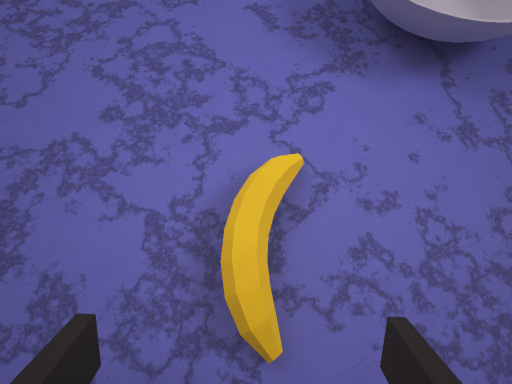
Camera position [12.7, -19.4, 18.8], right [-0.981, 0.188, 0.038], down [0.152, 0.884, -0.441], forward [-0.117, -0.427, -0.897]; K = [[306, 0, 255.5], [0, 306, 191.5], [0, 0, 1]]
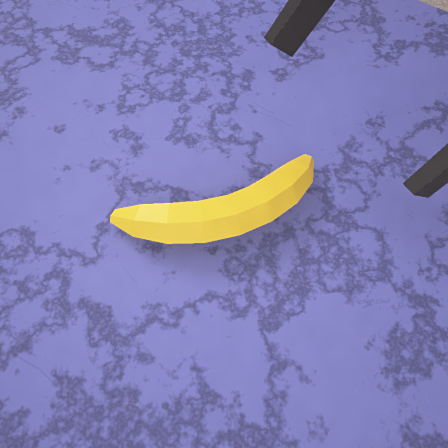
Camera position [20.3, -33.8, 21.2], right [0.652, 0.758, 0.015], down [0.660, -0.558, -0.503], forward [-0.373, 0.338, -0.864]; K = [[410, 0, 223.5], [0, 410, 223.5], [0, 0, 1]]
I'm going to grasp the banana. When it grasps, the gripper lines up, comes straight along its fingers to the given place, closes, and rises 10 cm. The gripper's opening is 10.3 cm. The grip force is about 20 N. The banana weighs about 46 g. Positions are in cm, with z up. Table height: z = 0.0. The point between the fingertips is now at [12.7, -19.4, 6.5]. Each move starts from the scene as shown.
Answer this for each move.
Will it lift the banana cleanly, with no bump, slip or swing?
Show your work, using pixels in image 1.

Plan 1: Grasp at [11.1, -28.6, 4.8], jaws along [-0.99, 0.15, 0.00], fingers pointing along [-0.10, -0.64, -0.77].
Open fingertips: [147, 152] and [337, 150]
Their height above the table: 4.8 cm
Way in: clear.
Between the pads: nothing. They close 2.8 cm to the side of it.
Answer: No.

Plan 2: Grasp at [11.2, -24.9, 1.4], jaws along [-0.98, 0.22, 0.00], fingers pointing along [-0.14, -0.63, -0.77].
Open fingertips: [164, 233] and [339, 240]
Their height above the table: 1.4 cm
Way in: clear.
The fingers overlap it by 2.0 cm from their tips.
Width at the pads: 2.6 cm
Once gripped, the pads press on it head-on.
Weight: about 46 g
Center of mass: [256, 234]
The pads can hold that.
Answer: Yes.

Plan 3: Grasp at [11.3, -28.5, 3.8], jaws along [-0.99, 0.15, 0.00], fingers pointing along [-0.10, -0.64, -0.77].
Open fingertips: [148, 164] and [329, 162]
Their height above the table: 3.8 cm
Way in: clear.
Between the pads: nothing. They close 1.2 cm short of it.
Answer: No.
